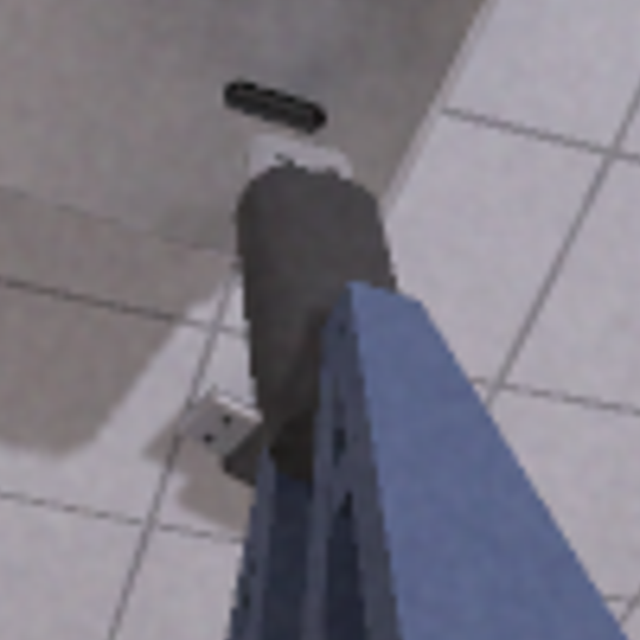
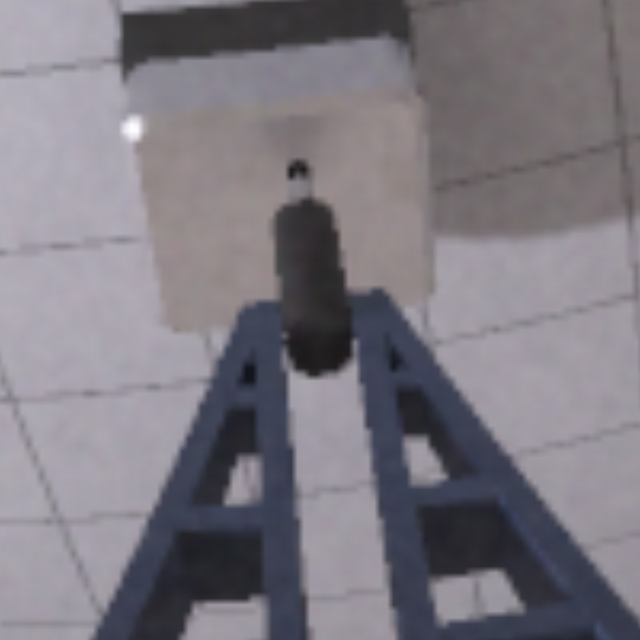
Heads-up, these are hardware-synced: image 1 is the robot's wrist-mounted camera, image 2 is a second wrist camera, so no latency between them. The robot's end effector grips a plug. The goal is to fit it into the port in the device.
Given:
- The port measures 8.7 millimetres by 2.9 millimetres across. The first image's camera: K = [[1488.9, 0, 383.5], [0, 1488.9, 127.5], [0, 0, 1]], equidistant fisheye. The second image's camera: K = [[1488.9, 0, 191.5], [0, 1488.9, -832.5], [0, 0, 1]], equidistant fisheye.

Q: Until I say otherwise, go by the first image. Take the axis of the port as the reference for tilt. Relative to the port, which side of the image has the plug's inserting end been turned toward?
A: Left
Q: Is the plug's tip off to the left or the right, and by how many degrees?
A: The left, 4°
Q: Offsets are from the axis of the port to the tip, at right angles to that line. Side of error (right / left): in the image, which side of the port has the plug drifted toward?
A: Right
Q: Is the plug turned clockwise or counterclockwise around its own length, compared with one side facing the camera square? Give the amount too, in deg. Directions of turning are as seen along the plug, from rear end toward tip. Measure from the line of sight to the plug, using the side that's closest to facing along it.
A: clockwise, 29°
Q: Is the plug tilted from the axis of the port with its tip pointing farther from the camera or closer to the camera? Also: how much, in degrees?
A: closer, 2°
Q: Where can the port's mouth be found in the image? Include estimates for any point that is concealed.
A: (274, 107)
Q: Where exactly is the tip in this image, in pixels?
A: (297, 153)
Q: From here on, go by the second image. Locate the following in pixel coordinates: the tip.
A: (301, 201)
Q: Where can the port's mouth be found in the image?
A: (300, 185)
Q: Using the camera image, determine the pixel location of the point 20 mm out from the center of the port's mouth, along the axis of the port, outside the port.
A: (310, 280)
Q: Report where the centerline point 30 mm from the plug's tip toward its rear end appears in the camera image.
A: (319, 341)
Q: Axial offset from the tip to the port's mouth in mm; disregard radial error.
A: 5.8 mm
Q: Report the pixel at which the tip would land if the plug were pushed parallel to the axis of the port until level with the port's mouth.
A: (298, 175)
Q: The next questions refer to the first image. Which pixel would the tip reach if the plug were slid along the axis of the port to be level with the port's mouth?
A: (295, 113)
